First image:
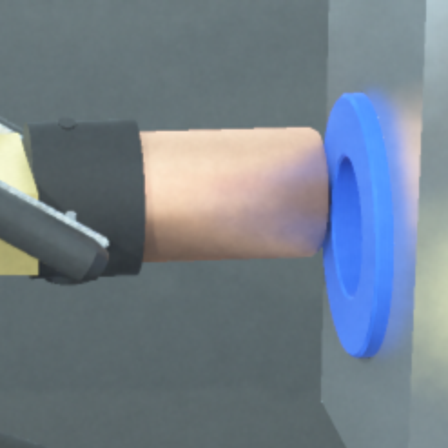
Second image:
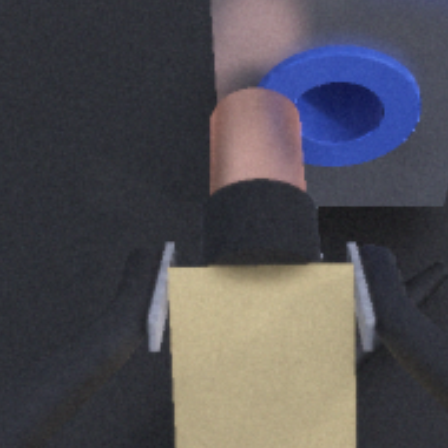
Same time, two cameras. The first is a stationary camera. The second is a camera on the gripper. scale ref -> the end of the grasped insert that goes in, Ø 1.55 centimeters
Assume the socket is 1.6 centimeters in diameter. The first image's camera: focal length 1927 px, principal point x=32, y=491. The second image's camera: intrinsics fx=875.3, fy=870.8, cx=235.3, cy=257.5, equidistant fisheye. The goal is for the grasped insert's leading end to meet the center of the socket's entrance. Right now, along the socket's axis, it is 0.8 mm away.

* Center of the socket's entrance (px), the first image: x=346, y=227
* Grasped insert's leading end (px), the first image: x=314, y=192
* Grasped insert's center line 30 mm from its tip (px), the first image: x=68, y=199
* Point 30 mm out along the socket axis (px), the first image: x=86, y=243
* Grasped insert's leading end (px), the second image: x=255, y=118
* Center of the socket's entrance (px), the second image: x=337, y=114
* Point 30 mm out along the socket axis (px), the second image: x=348, y=256
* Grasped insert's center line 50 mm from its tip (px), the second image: x=263, y=371
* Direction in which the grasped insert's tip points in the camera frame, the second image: [-0.01, -0.81, 0.58]
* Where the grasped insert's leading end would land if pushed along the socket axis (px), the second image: x=255, y=114
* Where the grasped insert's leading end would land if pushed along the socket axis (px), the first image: x=320, y=191
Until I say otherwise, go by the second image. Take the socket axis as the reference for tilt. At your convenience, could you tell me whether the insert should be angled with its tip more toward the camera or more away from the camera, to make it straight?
Toward
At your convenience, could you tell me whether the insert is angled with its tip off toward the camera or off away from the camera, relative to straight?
Away
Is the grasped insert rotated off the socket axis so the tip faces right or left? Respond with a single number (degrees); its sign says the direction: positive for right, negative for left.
-1
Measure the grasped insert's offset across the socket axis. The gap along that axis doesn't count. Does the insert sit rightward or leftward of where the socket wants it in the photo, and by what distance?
Leftward, 14.4 mm
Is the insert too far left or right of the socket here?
left
